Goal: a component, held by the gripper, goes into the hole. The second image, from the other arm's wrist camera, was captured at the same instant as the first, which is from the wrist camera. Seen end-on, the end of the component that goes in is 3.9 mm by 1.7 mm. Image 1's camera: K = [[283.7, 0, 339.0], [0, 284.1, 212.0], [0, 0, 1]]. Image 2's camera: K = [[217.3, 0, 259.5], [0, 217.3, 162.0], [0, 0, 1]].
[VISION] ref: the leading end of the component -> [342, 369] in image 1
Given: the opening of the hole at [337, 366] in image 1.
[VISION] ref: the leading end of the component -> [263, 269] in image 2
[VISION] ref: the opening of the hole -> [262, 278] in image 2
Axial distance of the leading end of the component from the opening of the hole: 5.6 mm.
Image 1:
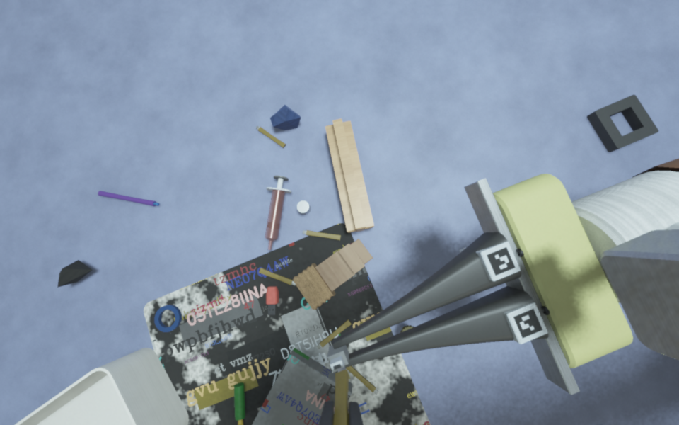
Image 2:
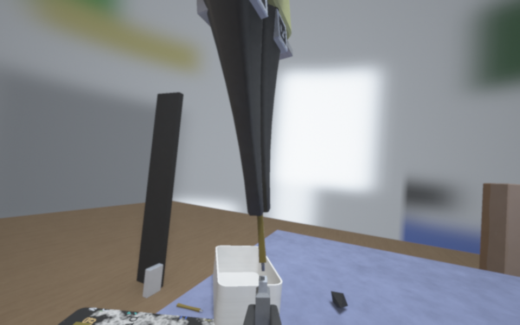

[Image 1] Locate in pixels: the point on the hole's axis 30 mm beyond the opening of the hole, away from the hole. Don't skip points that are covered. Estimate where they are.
[333, 400]
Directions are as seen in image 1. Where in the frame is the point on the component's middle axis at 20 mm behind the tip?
[341, 395]
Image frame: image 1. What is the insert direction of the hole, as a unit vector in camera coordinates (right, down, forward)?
[0.04, 0.08, 1.00]
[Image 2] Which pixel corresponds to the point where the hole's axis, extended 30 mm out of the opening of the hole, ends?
[263, 220]
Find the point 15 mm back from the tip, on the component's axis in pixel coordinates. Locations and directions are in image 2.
[261, 239]
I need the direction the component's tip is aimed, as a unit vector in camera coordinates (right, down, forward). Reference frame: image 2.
[0.06, 1.00, -0.05]
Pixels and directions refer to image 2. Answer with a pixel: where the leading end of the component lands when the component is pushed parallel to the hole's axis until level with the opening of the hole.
[263, 281]
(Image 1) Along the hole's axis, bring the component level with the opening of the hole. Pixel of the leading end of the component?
[342, 364]
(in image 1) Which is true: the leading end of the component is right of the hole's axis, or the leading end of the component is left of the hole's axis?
Right
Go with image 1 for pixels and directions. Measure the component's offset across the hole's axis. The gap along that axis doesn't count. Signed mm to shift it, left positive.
2.6 mm
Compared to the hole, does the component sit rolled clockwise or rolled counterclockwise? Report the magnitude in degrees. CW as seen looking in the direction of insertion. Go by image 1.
Can't tell exactly from this view: probably between 27° clockwise and 5° counterclockwise. I'd look again from closer, or from another side.
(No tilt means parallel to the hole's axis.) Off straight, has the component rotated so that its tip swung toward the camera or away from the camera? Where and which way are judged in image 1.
Toward the camera
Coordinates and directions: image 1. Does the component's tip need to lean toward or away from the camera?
It needs to lean away from the camera.
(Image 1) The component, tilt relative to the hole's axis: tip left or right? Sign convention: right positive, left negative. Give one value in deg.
-2
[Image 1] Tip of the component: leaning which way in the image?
Left
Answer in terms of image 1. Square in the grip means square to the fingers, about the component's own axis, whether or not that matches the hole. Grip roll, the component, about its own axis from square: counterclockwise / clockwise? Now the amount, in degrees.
Unclear from this view: somewhere between 3° counterclockwise and 35° counterclockwise. A closer look or another angle would help.
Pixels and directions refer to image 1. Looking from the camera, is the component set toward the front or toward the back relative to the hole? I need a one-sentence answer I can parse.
It is set toward the front.
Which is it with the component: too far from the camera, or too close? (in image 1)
Too close to the camera, 1.4 mm.
